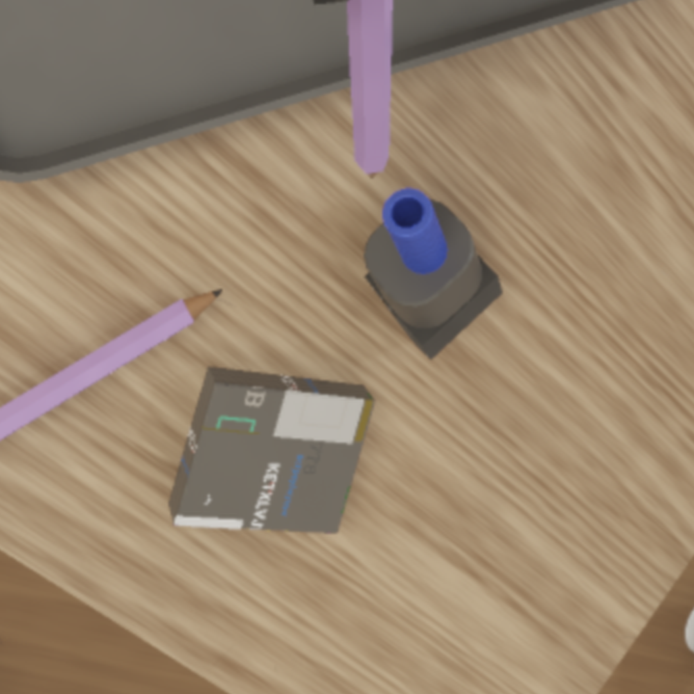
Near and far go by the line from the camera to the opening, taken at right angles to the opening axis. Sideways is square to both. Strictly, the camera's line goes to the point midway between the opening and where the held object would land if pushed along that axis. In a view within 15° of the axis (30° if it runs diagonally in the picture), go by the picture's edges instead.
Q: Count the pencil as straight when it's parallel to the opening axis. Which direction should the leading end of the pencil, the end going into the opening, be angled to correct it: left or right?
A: right

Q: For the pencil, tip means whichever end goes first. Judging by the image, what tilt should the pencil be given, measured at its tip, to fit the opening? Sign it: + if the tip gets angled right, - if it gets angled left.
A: 10°

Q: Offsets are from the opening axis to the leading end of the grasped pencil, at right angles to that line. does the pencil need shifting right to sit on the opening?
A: yes

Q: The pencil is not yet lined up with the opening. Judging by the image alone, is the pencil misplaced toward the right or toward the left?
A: Toward the left

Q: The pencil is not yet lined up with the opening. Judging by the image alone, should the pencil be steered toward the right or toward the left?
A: Toward the right

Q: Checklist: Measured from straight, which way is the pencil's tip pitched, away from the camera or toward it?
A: The tip is pitched 7° away from the camera.

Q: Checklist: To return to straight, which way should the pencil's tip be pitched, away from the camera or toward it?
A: The tip should be pitched 7° toward the camera.
